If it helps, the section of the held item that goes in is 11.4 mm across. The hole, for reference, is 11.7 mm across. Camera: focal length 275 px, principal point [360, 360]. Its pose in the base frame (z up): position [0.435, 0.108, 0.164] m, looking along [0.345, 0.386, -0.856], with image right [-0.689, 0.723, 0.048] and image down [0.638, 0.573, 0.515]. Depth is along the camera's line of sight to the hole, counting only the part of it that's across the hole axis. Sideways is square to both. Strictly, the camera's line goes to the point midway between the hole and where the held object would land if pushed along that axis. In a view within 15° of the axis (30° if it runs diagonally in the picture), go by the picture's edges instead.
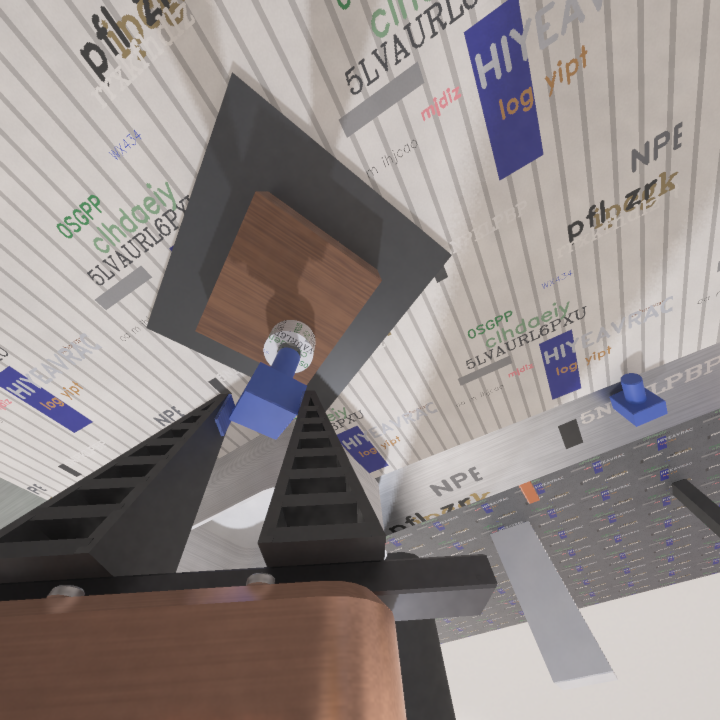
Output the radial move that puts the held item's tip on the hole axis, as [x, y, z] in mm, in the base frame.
[0.1, -0.7, 0.0]
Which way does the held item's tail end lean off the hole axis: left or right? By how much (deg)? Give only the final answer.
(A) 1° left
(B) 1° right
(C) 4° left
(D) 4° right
C
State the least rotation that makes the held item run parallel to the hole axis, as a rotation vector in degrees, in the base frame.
[0, -10, 0]
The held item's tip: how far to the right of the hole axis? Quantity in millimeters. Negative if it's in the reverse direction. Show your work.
Tip at [289, 355], hole at [288, 353]
Gap along the axis ≈ 2.1 mm
Pushed straight in, it lands at [289, 353]
Its miss has a component of 1.5 px right
Scale that way ≈ 2.02 px/mm
Offset = 1.5 / 2.02 = 0.7 mm
Answer: +0.7
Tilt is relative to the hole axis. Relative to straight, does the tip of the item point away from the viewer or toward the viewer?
toward
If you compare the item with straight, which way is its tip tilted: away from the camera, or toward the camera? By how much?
Toward the camera, 9 degrees
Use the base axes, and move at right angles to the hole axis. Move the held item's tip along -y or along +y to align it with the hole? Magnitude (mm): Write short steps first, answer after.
Move right ≈ -0.7 mm, along [-0.35, 0.94, 0.00]
Move to the far side ≈ -0.1 mm, along [0.94, 0.35, 0.00]
y: -0.7 × 0.94 + -0.1 × 0.35 = -0.7 mm
Answer: -y, 0.7 mm
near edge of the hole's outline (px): [291, 343]
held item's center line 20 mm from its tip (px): [276, 383]
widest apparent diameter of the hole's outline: 24 px
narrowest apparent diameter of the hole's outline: 19 px
